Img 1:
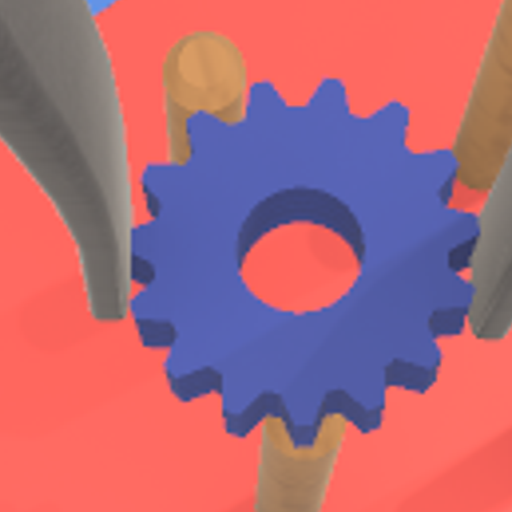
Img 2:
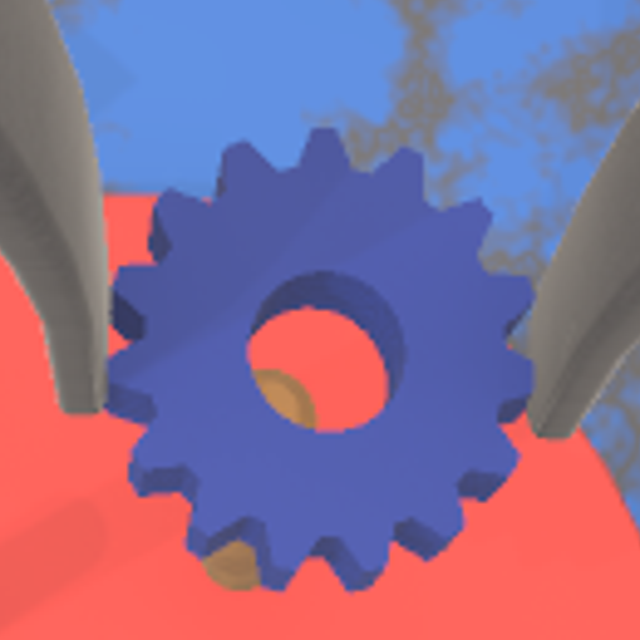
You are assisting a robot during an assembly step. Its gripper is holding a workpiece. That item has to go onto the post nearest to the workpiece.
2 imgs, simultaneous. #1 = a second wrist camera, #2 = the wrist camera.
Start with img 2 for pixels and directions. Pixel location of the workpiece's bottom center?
[312, 384]
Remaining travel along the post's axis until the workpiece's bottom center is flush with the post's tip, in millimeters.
23.9 mm
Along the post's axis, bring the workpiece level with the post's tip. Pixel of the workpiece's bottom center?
[288, 477]
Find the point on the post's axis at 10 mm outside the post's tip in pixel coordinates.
[274, 372]
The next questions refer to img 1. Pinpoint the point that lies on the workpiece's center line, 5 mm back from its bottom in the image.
[300, 260]
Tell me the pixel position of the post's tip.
[306, 413]
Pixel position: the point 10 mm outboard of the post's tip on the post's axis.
[311, 386]
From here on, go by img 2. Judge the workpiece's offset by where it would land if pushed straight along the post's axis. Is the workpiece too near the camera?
Yes
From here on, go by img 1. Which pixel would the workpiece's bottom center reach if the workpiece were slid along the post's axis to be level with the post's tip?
[288, 361]
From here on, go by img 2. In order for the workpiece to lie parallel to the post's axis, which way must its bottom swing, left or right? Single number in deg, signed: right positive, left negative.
4
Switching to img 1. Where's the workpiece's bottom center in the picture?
[300, 281]
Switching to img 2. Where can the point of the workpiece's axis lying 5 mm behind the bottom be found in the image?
[322, 362]
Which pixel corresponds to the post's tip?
[266, 412]
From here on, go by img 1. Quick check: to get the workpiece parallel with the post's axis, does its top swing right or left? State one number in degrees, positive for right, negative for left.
4
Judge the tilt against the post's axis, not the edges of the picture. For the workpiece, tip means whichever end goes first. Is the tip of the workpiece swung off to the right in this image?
Yes.
